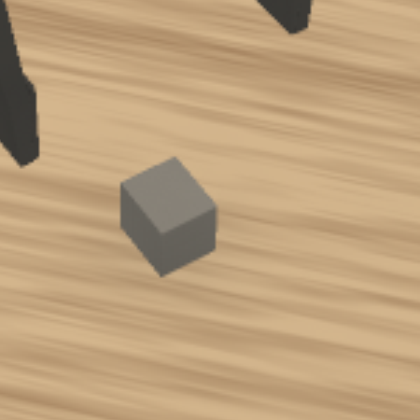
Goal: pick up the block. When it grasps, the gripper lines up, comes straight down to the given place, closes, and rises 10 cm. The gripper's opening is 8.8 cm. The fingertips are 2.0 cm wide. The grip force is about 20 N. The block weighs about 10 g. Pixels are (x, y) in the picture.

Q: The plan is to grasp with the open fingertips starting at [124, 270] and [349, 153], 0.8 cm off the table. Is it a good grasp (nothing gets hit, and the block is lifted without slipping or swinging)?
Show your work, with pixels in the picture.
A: Way in: clear.
The fingers overlap it by 1.5 cm from their tips.
Width at the pads: 2.1 cm
Once gripped, the pads press on it head-on.
Weight: about 10 g
Center of mass: [168, 216], 0.7 cm horizontally from the middle of where it's gripped
The pads can hold that.
Answer: Yes.
